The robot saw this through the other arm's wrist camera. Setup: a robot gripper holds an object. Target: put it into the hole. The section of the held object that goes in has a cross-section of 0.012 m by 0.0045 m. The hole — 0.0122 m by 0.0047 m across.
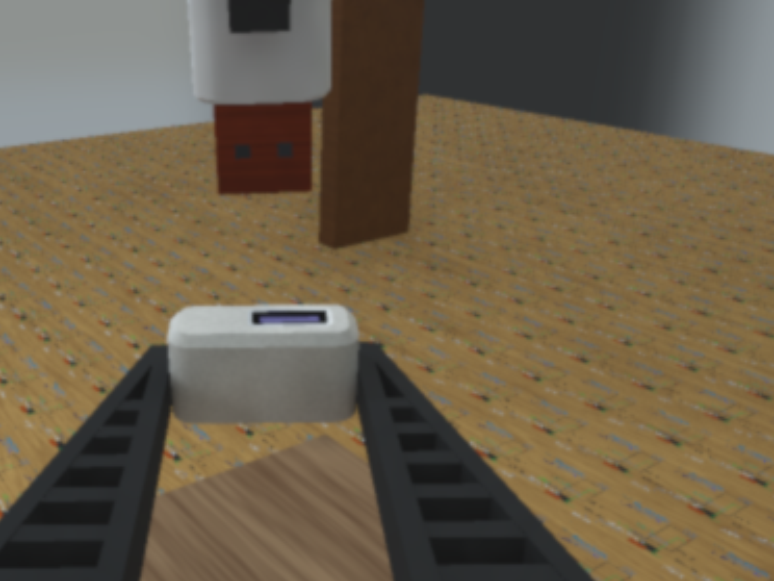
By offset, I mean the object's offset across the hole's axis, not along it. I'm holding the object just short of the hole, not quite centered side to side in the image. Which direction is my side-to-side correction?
Rightward.
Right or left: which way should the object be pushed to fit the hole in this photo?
It should be pushed to the right.
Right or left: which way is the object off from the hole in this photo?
It's off to the left.
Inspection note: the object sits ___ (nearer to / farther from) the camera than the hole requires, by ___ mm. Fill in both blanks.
Nearer to, 17.9 mm
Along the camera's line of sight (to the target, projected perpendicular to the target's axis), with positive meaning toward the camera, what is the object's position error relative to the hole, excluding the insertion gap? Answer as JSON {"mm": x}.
{"mm": 17.9}
